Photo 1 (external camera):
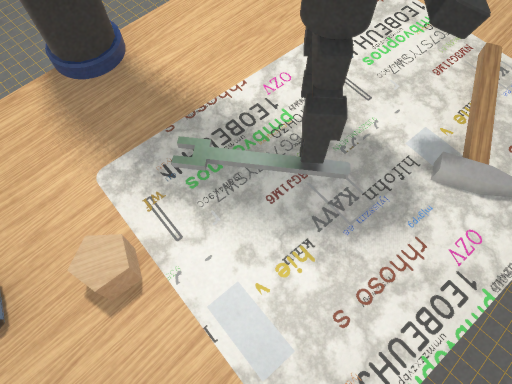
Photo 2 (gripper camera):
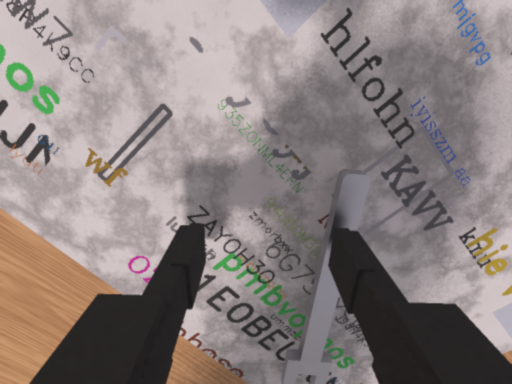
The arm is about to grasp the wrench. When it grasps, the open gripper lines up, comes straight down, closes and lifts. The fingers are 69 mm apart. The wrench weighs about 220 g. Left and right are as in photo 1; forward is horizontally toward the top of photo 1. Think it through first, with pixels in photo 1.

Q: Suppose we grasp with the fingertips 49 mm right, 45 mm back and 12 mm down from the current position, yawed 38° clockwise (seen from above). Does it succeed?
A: Open fingertips: (342, 188) and (381, 145)
Their height above the table: 6 mm
Way in: clear.
The fingers overlap it by 3 mm from their tips.
They only catch its edge, so the first finger pushes it aside.
Answer: No.
